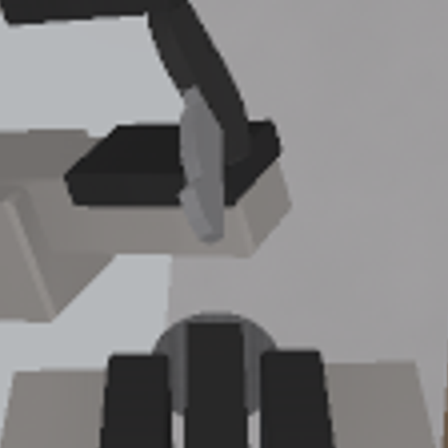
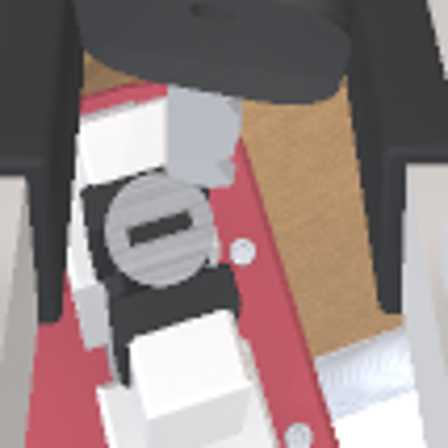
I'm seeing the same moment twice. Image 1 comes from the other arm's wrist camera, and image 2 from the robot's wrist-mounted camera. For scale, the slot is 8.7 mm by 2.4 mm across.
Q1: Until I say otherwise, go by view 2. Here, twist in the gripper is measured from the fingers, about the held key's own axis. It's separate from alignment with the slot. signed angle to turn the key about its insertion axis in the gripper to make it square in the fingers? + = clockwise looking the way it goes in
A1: -12°
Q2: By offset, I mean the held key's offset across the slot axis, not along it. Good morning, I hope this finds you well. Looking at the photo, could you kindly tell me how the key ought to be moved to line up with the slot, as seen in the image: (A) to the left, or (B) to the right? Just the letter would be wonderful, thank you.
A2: A
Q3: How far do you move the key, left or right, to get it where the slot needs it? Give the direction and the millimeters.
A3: 5 mm left
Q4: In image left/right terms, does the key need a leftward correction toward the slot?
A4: Yes
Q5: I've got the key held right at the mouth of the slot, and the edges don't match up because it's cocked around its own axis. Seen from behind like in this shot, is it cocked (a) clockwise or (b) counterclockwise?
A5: a
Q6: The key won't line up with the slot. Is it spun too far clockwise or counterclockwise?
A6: It's spun 27° too far clockwise.
